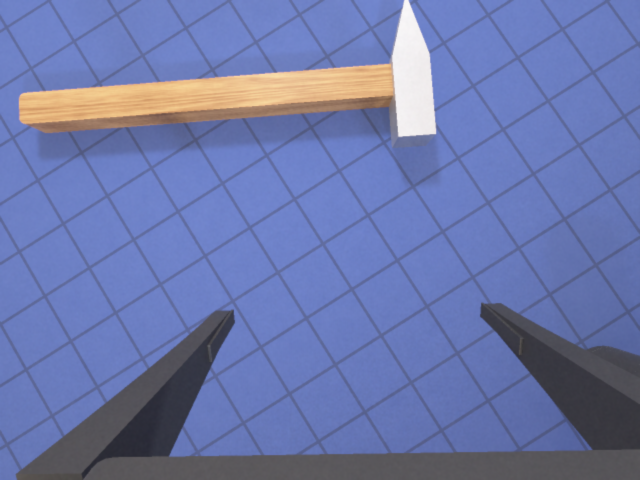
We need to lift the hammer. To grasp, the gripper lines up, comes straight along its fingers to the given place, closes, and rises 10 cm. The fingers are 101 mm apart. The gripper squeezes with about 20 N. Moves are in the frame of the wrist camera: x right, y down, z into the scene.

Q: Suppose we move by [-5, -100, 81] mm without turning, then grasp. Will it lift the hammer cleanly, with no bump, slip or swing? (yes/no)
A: no

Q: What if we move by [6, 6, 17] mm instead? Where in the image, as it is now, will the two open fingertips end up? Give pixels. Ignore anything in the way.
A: [255, 320] and [476, 314]

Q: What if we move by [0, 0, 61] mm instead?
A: [260, 293] and [431, 288]

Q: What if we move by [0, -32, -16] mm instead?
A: [223, 239] and [500, 231]

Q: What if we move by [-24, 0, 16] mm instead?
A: [191, 308] and [412, 302]

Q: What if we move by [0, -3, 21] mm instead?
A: [245, 300] and [459, 295]

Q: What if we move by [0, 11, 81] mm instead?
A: [265, 305] and [422, 301]

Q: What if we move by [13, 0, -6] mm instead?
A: [262, 319] and [520, 312]

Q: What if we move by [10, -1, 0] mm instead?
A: [258, 312] and [504, 306]
